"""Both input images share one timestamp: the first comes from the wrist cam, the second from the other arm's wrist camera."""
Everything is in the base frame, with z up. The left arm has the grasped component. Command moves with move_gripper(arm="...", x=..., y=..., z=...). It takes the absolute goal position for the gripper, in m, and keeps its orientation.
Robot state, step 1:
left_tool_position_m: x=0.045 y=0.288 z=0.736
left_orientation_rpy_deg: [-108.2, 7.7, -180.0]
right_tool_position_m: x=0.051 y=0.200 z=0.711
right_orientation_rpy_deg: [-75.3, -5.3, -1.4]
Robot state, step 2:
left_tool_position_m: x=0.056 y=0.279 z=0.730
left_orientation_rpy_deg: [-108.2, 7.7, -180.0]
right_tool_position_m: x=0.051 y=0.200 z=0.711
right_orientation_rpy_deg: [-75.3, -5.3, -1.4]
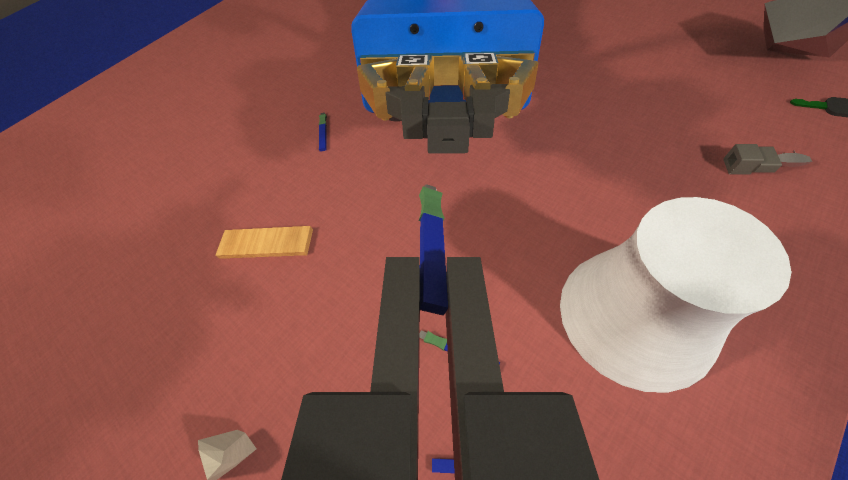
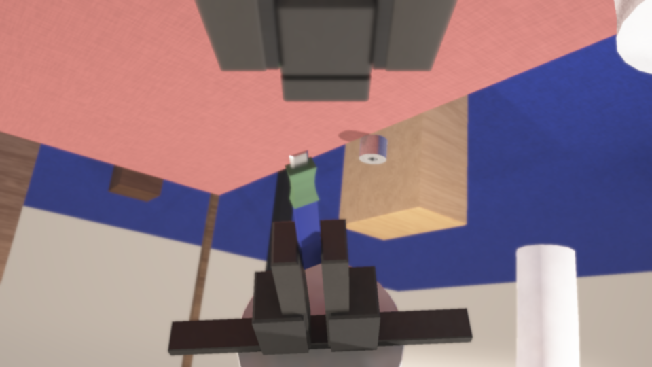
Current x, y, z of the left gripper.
x=0.056 y=0.279 z=0.730

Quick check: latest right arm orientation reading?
[-75.3, -5.3, -1.4]

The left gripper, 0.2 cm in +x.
move_gripper(arm="left", x=0.058, y=0.279, z=0.730)
